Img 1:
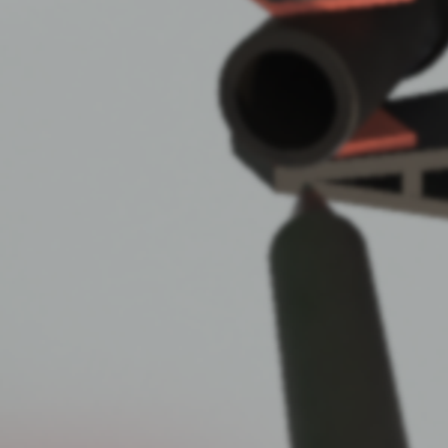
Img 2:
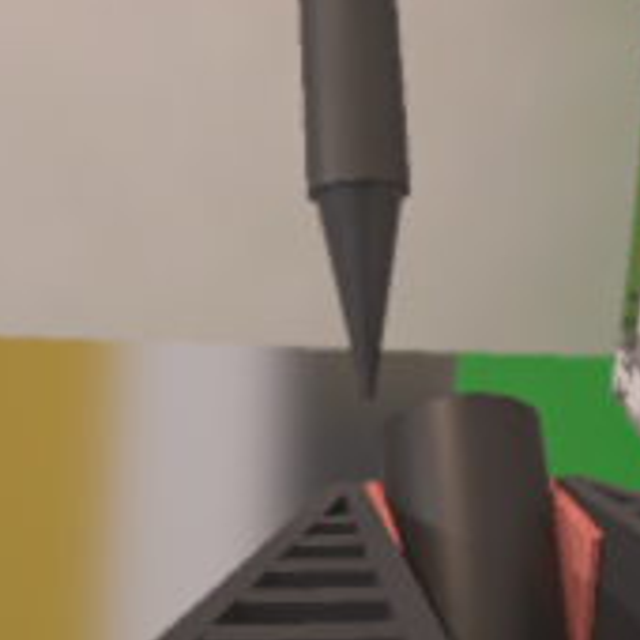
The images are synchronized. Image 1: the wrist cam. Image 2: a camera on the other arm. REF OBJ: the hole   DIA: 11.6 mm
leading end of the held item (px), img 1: (307, 186)
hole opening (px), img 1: (285, 100)
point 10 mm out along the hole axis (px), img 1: (256, 129)
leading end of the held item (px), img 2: (368, 399)
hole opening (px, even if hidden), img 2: (459, 426)
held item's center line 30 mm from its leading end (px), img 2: (353, 98)
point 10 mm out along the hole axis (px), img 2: (449, 335)
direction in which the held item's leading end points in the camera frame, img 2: [0.03, 0.98, -0.18]
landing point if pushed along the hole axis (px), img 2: (369, 416)
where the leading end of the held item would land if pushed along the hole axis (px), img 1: (311, 181)
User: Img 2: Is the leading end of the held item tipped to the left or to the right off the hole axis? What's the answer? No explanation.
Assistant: left
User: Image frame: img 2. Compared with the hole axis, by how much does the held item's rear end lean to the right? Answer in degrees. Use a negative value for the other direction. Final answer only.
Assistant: 2
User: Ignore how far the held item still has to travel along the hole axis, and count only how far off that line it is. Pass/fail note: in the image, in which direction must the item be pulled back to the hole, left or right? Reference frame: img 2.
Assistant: Right
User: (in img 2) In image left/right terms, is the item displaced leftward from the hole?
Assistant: Yes
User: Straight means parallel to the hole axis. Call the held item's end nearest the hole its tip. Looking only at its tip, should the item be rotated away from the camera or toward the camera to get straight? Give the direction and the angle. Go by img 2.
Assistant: Toward the camera, 21°
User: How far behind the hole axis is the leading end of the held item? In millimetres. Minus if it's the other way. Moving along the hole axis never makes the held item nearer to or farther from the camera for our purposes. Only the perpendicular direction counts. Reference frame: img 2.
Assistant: -4.1
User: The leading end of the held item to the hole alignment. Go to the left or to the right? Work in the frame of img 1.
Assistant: left
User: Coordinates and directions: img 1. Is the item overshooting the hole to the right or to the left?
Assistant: right
